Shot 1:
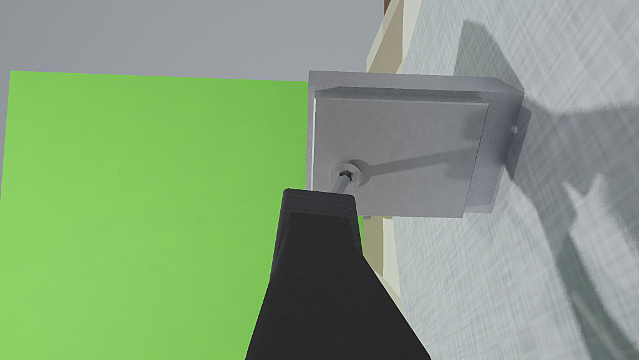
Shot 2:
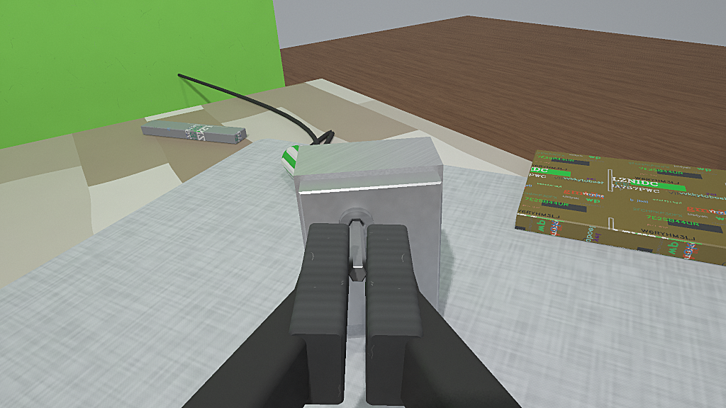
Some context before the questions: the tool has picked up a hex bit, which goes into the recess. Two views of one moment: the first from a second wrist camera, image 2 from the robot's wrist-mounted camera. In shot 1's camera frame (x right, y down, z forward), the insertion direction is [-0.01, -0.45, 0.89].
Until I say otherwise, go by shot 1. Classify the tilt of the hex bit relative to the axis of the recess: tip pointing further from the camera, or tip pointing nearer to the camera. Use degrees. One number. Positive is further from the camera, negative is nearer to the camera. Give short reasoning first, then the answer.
Tip at x=344, y=180
10 mm back along its center line: x=337, y=193
If it were straight, that would be at x=346, y=194
The difference has a component of 1.7 px nearer to the camera
At about 2.79 px/mm, that's 1.7 / 2.79 = 0.6 mm
Its rear end leans asin(0.6 / 10) = 3° that way, so its tip points further from the camera
Final answer: +3
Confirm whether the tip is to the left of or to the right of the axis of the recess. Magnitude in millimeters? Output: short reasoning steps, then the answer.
Tip at x=344, y=180, recess at x=346, y=177
Gap along the axis ≈ 1.5 mm
Pushed straight in, it lands at x=344, y=178
Its miss has a component of 1.9 px to the left
Scale that way ≈ 2.95 px/mm
Offset = 1.9 / 2.95 = 0.6 mm
Final answer: 0.6 mm left
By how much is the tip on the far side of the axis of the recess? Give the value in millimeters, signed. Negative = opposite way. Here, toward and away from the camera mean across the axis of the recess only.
0.0
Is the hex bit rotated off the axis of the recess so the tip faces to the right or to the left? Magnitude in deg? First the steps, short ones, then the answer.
Tip at x=344, y=180
10 mm back along its center line: x=337, y=193
If it were straight, that would be at x=346, y=194
The difference has a component of 9.3 px to the left
At about 3.18 px/mm, that's 9.3 / 3.18 = 2.9 mm
Its rear end leans asin(2.9 / 10) = 17° that way, so its tip points to the right
Final answer: 17° right
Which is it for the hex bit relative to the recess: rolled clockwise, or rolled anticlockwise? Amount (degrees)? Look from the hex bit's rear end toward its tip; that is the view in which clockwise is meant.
5° clockwise
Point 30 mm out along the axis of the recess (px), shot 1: x=354, y=226
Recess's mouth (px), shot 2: x=356, y=225
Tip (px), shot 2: x=356, y=226
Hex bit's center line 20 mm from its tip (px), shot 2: x=356, y=247
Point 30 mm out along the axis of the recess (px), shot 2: x=360, y=290
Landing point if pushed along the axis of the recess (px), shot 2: x=355, y=224
